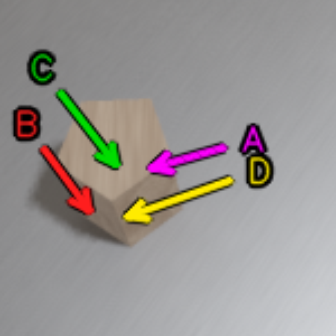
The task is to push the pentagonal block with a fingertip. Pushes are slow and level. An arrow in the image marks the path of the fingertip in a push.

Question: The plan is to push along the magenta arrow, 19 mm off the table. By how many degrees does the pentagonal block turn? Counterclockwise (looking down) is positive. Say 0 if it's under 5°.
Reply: 0
